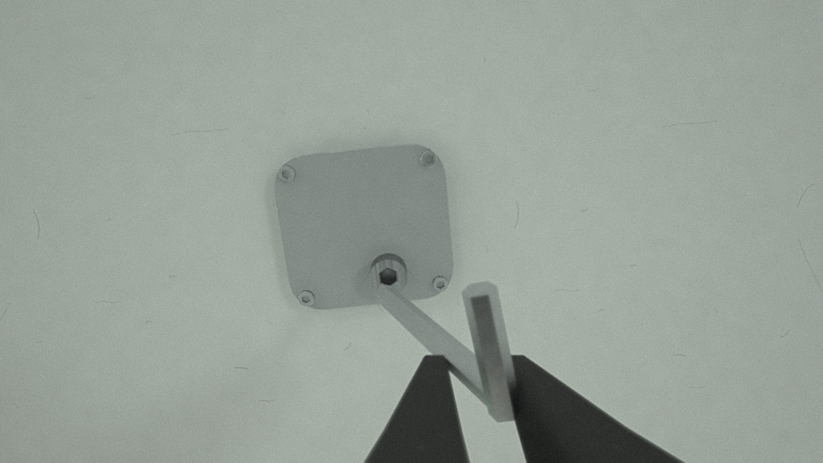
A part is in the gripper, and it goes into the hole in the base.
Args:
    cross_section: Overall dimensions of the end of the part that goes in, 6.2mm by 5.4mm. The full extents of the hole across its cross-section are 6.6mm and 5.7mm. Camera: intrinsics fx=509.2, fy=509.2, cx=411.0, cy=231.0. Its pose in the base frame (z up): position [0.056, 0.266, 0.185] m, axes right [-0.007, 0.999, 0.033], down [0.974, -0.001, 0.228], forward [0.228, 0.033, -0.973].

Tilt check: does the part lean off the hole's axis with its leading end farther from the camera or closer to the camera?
farther
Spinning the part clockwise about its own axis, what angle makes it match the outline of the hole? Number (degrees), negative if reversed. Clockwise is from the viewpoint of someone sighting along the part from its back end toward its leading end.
8
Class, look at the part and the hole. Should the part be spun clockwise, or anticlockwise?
clockwise
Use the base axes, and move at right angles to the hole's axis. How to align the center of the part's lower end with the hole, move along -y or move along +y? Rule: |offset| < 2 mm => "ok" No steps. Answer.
ok
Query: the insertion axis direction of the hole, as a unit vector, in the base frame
[0.00, 0.00, -1.00]
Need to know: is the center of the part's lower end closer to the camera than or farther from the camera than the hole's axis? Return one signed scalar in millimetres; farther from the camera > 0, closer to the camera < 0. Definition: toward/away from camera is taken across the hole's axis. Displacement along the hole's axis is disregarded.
-4
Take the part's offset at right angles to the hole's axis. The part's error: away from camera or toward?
Toward the camera.
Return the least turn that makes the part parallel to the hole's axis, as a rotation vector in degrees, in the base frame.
[21, 1, 0]
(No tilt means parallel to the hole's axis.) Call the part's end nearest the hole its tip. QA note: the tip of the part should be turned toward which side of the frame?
Right
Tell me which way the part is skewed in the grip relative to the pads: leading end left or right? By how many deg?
23° left
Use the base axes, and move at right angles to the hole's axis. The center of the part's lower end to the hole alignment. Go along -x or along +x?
+x
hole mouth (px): (388, 278)
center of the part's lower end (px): (383, 293)
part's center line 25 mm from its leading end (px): (417, 322)
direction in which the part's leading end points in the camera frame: [-0.39, -0.19, 0.90]
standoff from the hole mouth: 26 mm
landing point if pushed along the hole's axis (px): (385, 267)
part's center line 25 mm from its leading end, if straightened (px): (382, 327)
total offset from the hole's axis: 4 mm
